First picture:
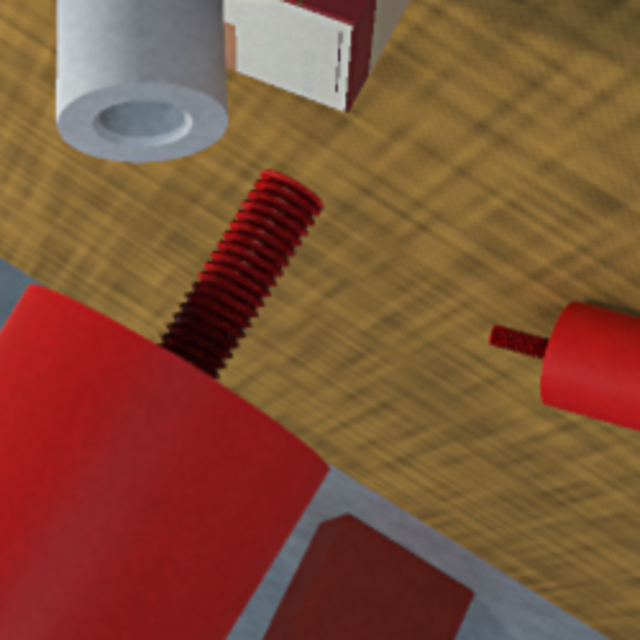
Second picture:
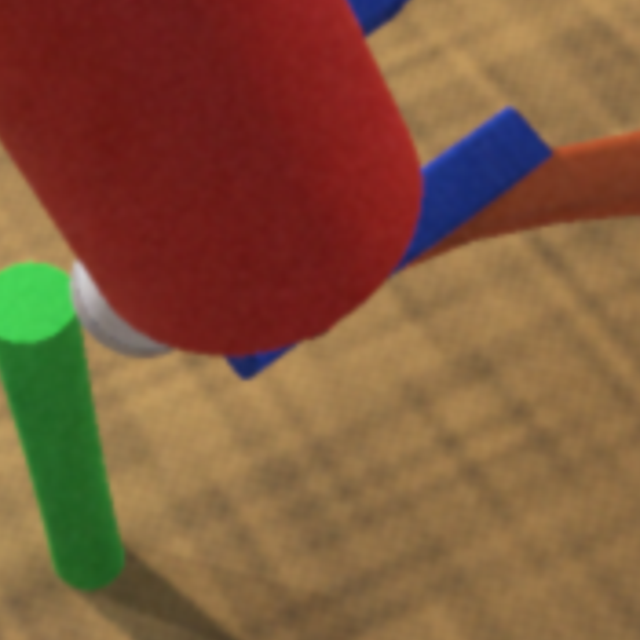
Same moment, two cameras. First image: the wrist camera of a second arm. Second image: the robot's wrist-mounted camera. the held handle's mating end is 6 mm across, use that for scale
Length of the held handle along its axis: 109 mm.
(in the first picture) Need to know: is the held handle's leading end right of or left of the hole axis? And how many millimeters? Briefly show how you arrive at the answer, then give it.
Tip at x=293, y=188, hole at x=142, y=124
Gap along the axis ≈ 6.3 mm
Pushed straight in, it lands at x=289, y=118
Its miss has a component of 147.3 px right
Scale that way ≈ 12.33 px/mm
Offset = 147.3 / 12.33 = 11.9 mm
Final answer: Right, 11.9 mm
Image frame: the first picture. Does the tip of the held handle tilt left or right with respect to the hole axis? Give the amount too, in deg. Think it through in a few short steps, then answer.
Tip at x=293, y=188
30 mm back along its center line: x=95, y=511
If it were straight, that would be at x=314, y=564
The difference has a component of 219.0 px left
At about 13.41 px/mm, that's 219.0 / 13.41 = 16.3 mm
Its rear end leans asin(16.3 / 30) = 33° that way, so its tip points right
Final answer: Right, 33 degrees
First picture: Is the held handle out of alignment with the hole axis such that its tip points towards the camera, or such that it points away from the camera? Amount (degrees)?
Towards, 10 degrees
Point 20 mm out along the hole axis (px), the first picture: x=146, y=355
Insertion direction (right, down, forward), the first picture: [0.01, -0.93, 0.37]
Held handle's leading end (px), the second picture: x=307, y=311
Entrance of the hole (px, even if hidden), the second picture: x=191, y=229
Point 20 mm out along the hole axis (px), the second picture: x=246, y=166
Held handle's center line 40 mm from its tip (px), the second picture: x=158, y=47
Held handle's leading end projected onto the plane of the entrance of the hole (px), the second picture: x=288, y=327
